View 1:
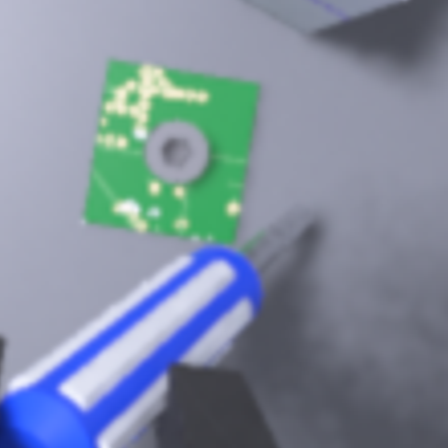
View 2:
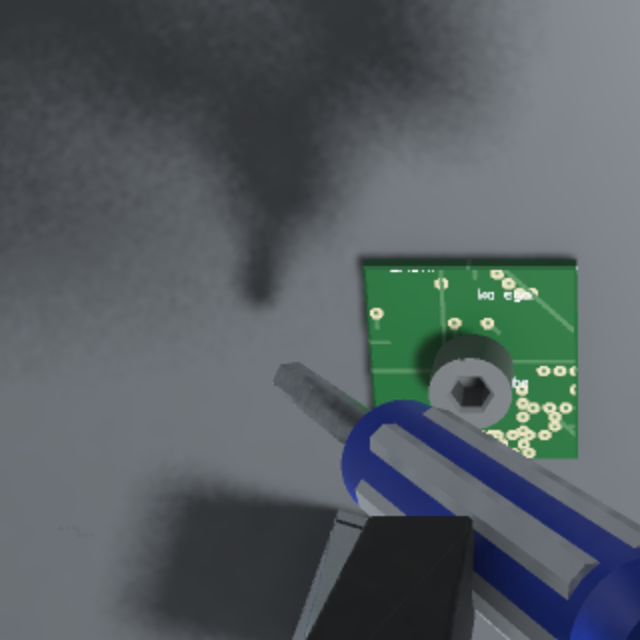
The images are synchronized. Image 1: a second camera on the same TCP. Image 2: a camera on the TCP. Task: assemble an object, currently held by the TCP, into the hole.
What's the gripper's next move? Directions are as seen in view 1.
Tilt the object's tail end 30° right and 10° toward the top of the picture, pivoting on its leading end. Move the object 23 mm left and 12 mm toward the top of the picture. Then slide it straight in.
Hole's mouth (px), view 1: (177, 152)
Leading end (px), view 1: (301, 216)
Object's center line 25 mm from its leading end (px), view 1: (258, 253)
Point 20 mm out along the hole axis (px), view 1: (190, 155)
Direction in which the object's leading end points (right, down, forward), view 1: [0.47, -0.21, 0.85]
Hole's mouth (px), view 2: (470, 394)
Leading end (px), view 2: (290, 378)
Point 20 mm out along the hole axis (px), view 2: (459, 470)
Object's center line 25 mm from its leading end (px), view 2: (346, 420)
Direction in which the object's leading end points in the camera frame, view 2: [-0.47, -0.14, 0.87]
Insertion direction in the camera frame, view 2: [0.00, -0.44, 0.90]
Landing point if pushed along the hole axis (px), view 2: (302, 345)
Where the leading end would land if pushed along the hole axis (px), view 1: (289, 212)
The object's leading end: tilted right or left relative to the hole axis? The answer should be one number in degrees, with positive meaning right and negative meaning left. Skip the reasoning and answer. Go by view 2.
-22
